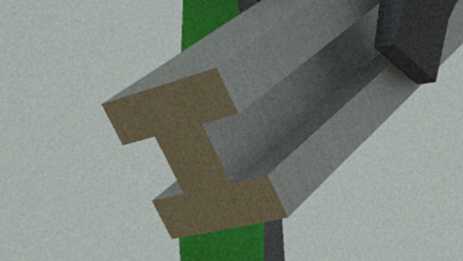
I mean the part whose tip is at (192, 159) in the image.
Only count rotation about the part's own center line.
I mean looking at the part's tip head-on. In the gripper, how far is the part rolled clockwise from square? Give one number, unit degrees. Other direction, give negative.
-6
